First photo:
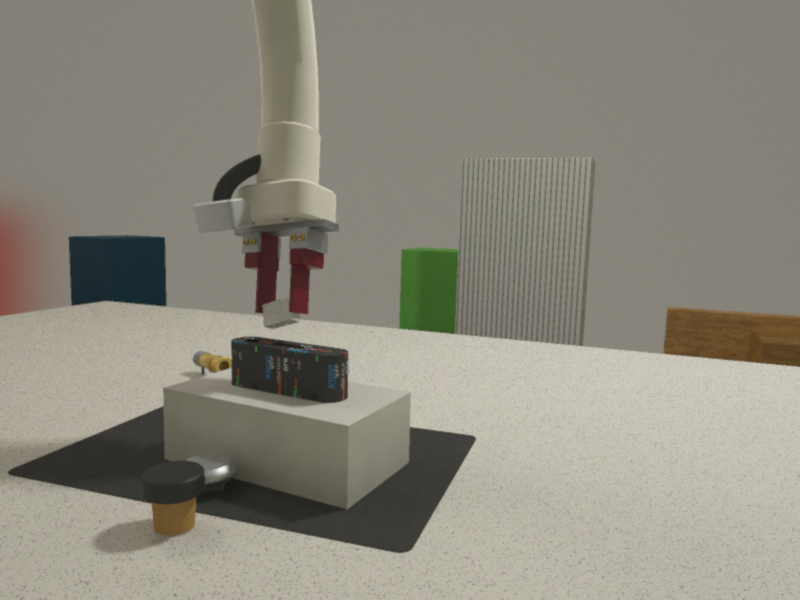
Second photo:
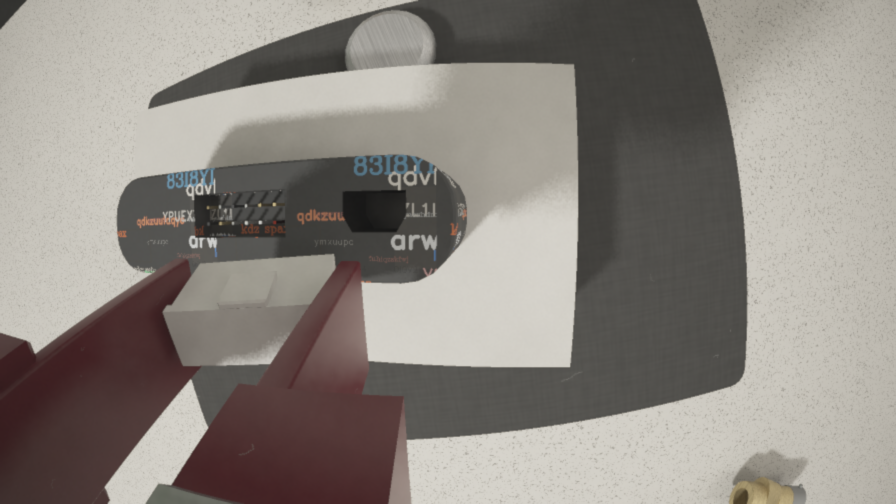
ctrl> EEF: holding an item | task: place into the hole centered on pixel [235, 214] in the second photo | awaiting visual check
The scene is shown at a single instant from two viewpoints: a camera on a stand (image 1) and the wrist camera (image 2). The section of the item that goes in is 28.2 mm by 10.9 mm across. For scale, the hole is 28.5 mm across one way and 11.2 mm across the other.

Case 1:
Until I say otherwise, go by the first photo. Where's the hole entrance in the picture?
(288, 345)
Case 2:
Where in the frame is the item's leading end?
(281, 324)
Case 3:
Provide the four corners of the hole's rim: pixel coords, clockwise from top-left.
(269, 344), (278, 342), (307, 346), (299, 349)
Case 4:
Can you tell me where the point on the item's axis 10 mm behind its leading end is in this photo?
(281, 312)
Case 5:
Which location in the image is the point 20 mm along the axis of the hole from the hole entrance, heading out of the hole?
(288, 320)
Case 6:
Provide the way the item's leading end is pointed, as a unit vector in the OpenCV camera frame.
[0.10, 0.95, -0.30]
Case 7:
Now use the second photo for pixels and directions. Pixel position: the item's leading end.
(269, 282)
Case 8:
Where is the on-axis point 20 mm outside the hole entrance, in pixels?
(181, 217)
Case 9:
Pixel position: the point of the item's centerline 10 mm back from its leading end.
(259, 309)
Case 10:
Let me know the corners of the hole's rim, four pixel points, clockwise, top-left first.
(193, 194), (284, 188), (285, 237), (195, 237)
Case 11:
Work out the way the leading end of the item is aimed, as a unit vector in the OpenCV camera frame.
[-0.20, -0.42, 0.89]
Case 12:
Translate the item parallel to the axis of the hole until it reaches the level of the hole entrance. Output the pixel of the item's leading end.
(297, 272)
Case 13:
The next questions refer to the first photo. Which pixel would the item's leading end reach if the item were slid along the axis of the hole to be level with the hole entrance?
(281, 340)
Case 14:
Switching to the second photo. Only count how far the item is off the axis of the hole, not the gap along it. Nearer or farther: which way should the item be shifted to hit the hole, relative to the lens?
Farther
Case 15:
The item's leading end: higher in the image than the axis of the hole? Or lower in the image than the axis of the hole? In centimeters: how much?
1.6 cm lower
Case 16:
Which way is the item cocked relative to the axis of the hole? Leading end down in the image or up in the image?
up
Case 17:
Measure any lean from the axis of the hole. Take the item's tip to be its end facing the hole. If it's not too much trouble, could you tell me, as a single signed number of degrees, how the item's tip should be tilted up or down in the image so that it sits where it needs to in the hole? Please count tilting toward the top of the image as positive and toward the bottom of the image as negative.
-21°
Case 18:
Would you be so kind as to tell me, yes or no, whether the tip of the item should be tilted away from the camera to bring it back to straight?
No
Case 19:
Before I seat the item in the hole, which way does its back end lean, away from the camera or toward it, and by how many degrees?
Toward the camera, by 16 degrees.
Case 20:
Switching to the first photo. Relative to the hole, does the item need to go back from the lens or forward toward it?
Forward toward the lens, 21 mm.
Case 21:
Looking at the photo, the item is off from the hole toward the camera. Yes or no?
No
